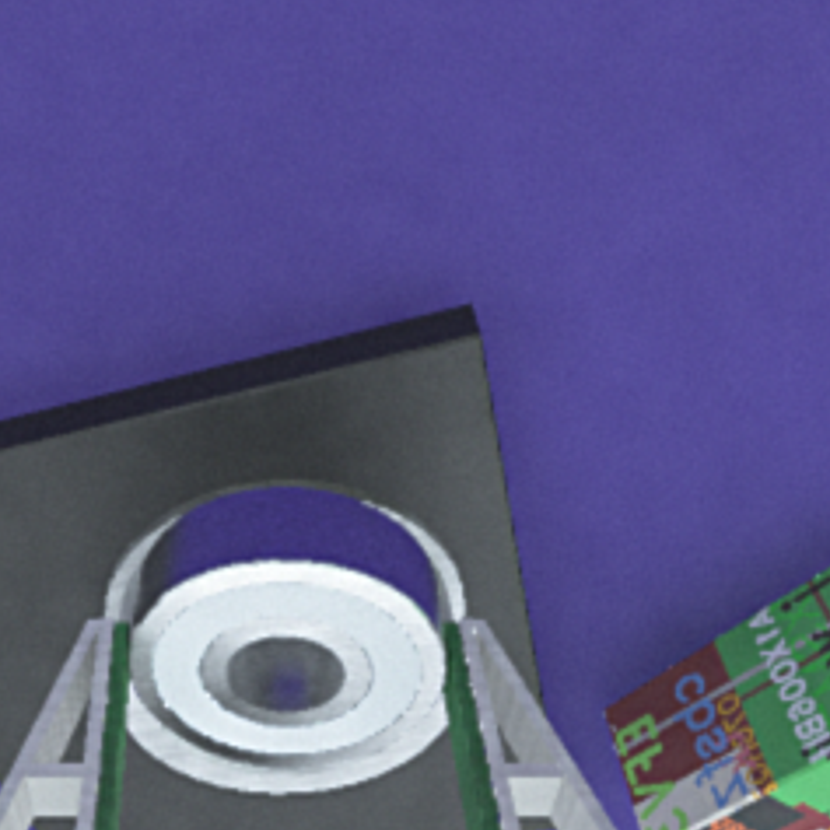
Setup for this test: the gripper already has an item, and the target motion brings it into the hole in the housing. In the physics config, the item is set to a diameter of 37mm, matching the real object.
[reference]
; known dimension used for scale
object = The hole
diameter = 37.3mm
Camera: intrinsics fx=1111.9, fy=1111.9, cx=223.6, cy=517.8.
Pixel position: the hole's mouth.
(287, 695)

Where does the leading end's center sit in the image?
(287, 599)

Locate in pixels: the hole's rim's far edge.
(292, 772)

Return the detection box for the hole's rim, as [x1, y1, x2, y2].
[153, 604, 422, 772]

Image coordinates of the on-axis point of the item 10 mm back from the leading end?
(285, 661)

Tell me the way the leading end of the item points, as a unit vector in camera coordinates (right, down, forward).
[0.06, -0.68, 0.73]

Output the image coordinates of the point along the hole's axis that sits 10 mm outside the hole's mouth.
(290, 755)

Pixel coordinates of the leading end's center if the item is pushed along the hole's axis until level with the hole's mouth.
(286, 588)

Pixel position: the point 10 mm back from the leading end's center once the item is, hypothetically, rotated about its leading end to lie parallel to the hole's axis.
(290, 661)

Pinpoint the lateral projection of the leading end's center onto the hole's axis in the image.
(288, 705)

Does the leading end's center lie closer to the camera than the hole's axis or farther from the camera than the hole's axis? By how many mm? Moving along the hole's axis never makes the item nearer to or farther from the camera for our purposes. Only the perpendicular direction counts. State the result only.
closer, 21 mm

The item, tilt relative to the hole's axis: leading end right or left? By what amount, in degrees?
right, 3.3 deg
